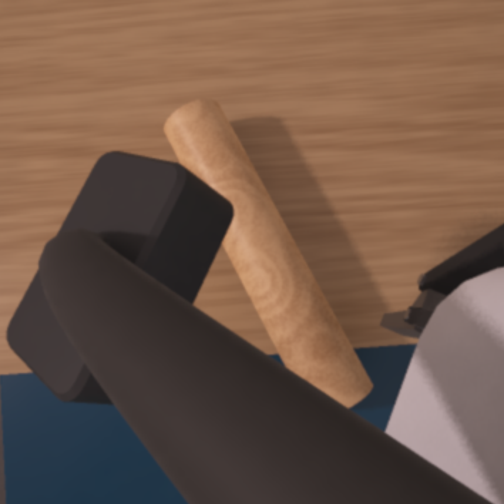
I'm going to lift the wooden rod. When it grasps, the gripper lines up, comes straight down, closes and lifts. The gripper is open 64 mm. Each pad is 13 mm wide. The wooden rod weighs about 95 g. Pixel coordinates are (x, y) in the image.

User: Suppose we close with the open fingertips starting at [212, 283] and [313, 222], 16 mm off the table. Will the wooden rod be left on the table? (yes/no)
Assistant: no
